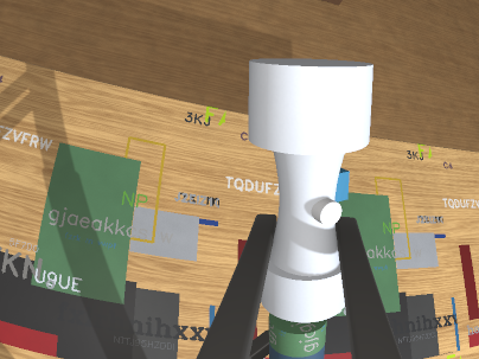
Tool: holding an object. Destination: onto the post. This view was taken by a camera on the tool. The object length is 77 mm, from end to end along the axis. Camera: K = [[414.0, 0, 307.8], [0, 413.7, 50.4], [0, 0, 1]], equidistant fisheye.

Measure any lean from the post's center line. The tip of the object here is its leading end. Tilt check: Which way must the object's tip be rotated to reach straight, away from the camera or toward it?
The tip must be rotated 2° toward the camera.
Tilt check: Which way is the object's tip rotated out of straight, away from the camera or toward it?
The tip is rotated 2° away from the camera.
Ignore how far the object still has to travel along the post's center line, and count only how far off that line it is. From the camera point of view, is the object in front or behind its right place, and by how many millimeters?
Behind, 2.4 mm
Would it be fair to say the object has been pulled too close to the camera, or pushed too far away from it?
pushed
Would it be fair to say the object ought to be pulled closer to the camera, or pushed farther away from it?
pulled
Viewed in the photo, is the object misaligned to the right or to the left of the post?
Right
